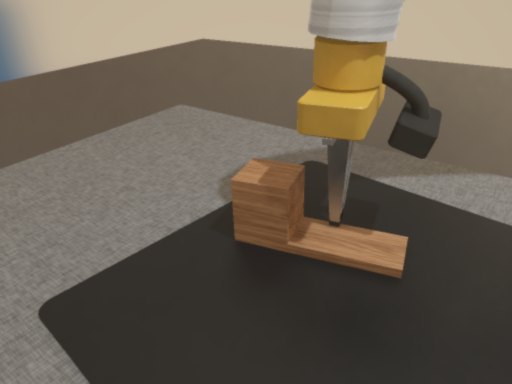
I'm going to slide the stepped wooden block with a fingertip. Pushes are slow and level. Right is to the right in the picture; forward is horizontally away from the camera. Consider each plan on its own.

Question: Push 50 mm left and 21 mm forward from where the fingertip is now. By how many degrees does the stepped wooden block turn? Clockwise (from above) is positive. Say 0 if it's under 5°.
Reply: -9

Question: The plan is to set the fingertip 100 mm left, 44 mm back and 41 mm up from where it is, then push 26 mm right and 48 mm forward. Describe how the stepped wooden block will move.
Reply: It slides, and turns clockwise by about 20° (seen from above).

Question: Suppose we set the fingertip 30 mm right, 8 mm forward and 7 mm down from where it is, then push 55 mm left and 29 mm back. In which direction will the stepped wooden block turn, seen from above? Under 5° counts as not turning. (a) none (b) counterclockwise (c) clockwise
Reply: c

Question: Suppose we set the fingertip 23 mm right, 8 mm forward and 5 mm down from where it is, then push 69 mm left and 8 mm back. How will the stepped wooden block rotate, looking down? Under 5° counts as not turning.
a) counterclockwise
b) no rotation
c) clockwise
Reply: c

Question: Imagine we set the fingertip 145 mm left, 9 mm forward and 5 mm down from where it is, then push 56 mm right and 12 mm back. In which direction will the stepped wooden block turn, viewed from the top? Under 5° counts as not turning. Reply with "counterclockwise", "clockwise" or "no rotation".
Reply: no rotation

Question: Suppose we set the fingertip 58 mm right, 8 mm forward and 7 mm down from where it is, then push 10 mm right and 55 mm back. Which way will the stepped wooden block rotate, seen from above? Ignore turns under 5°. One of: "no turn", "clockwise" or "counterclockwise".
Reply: clockwise

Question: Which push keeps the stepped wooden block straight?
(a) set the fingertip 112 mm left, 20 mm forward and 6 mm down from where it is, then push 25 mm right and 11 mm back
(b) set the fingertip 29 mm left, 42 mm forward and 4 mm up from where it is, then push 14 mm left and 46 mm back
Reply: (a)

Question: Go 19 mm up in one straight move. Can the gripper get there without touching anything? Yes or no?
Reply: Yes

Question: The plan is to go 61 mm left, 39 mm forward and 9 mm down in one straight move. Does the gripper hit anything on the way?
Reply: Yes.

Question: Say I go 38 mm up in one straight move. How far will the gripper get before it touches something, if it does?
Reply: All the way
